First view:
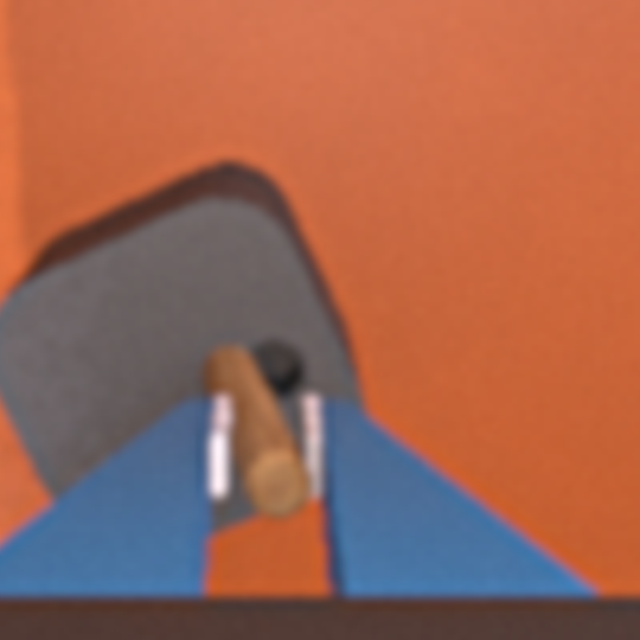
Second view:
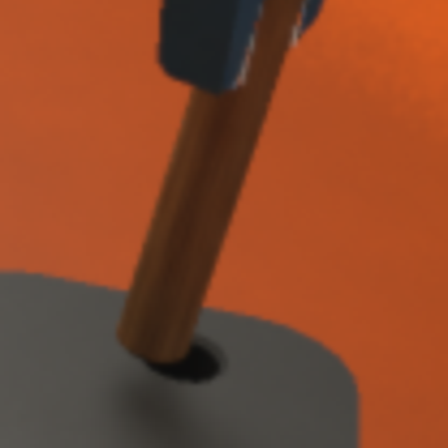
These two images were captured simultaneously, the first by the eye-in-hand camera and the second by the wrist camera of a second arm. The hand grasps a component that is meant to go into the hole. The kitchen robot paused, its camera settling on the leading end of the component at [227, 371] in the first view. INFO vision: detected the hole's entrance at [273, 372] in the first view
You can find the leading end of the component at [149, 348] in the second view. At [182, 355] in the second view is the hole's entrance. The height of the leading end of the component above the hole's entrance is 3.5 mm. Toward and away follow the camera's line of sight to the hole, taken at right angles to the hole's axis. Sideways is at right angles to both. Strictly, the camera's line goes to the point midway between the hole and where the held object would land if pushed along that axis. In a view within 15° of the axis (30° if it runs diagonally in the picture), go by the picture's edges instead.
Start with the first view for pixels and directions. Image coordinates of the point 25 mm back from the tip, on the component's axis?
[250, 421]

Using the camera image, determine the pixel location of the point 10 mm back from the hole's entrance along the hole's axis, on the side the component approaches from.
[273, 392]

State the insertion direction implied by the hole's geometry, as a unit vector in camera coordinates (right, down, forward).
[0.00, -0.15, 0.99]

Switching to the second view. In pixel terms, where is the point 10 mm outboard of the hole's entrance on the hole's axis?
[205, 275]

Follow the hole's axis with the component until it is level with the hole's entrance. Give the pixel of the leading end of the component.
[141, 376]

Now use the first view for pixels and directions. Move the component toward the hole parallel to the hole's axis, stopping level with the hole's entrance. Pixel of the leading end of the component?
[227, 364]

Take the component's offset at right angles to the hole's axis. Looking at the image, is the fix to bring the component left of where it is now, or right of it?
The fix is to bring it right.

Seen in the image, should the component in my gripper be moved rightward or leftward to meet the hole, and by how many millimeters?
Rightward, 6.2 mm

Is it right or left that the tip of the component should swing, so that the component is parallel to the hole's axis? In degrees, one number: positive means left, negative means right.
-8

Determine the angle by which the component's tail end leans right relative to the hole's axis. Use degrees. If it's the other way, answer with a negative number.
8
